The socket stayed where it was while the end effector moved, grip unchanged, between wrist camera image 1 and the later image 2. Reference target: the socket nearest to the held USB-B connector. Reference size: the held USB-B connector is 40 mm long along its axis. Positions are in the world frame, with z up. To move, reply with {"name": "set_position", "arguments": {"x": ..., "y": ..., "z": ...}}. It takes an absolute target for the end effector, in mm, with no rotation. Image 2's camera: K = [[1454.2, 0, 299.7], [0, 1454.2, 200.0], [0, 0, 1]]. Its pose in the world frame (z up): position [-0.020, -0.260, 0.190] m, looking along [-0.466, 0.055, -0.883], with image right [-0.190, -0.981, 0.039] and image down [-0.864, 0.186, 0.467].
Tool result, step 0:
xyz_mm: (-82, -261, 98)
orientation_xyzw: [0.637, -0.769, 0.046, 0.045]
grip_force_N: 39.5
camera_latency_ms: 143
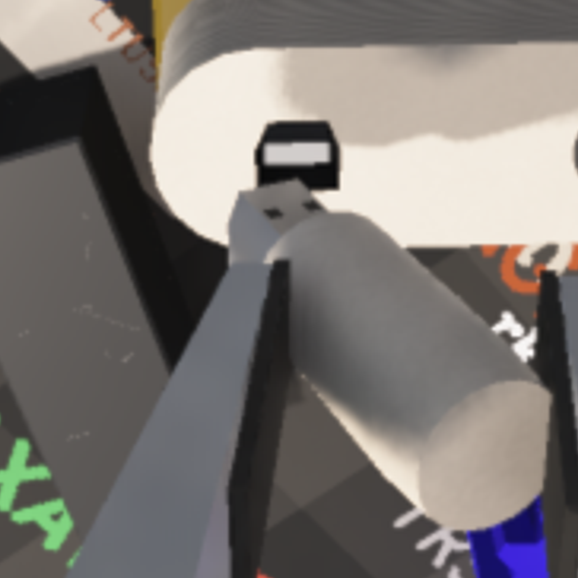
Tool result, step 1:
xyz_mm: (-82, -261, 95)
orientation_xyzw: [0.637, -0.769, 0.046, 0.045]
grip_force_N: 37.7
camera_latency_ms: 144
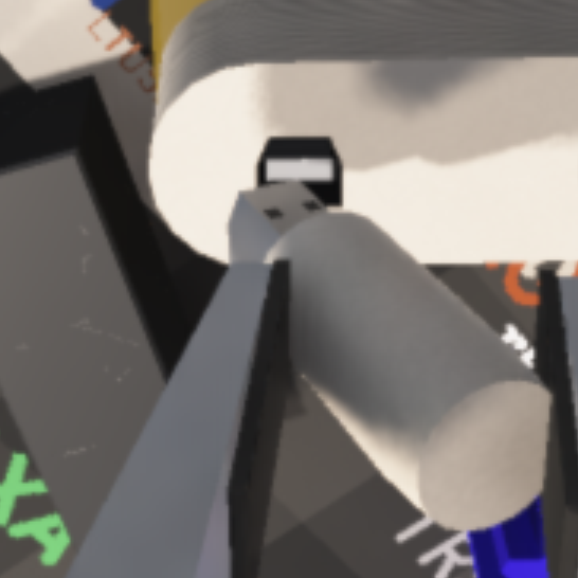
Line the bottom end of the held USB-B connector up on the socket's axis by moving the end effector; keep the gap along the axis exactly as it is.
{"name": "set_position", "arguments": {"x": -84, "y": -264, "z": 95}}

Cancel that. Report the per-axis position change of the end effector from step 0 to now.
(0, 0, -3)

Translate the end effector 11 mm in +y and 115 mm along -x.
{"name": "set_position", "arguments": {"x": -197, "y": -250, "z": 95}}
